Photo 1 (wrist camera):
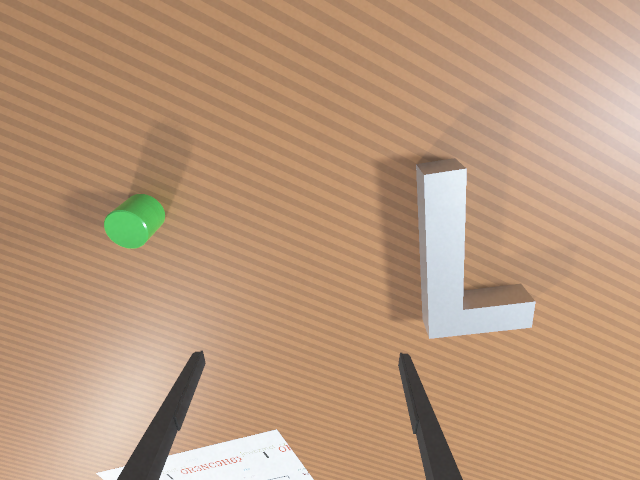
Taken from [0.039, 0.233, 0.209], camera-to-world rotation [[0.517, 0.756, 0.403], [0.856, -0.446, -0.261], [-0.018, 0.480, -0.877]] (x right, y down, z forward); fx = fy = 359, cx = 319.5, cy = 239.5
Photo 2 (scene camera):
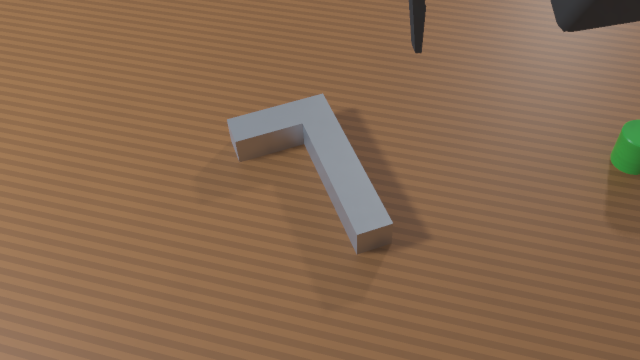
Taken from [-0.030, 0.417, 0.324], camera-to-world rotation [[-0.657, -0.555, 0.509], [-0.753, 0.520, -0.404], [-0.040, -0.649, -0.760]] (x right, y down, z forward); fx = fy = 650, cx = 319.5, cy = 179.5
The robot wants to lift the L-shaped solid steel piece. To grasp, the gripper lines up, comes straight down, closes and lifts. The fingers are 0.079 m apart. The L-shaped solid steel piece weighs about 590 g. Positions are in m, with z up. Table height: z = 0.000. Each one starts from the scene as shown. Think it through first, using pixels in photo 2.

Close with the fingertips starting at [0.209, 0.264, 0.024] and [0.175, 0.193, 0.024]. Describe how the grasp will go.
Open fingertips: [273, 151] and [391, 125]
Their height above the table: 0.024 m
Way in: clear.
Between the pads: nothing. They close 0.004 m short of it.
Answer: The fingers miss it, and close on air.

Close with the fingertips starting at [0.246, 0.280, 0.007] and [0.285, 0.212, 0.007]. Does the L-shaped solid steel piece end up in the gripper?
Open fingertips: [222, 152] and [266, 78]
Their height above the table: 0.007 m
Way in: clear.
The fingers overlap it by 0.013 m from their tips.
They only catch its edge, so the first finger pushes it aside.
Answer: No

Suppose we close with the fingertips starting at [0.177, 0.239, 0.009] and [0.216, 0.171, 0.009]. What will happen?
Open fingertips: [336, 175] and [370, 95]
Their height above the table: 0.009 m
Way in: a finger hits the L-shaped solid steel piece at [340, 166].
Answer: A finger hits the L-shaped solid steel piece on the way in.

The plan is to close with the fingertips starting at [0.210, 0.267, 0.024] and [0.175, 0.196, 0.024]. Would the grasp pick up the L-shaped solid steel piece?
Open fingertips: [268, 153] and [387, 126]
Their height above the table: 0.024 m
Way in: clear.
Between the pads: nothing. They close 0.004 m short of it.
Answer: No

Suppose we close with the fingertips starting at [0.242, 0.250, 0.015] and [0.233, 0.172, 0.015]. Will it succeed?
Open fingertips: [259, 124] and [354, 78]
Their height above the table: 0.015 m
Way in: a finger hits the L-shaped solid steel piece at [260, 123].
Answer: No.

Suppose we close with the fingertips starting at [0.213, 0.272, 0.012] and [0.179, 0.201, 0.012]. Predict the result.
Open fingertips: [260, 167] and [377, 141]
Their height above the table: 0.012 m
Way in: clear.
The fingers overlap it by 0.008 m from their tips.
Width at the pads: 0.022 m
Once gripped, the pads press on it head-on.
Weight: about 590 g
Center of mass: [317, 157], 0.010 m horizontally from the middle of where it's gripped
The pads can hold that.
Answer: It's held firmly, and lifts cleanly.
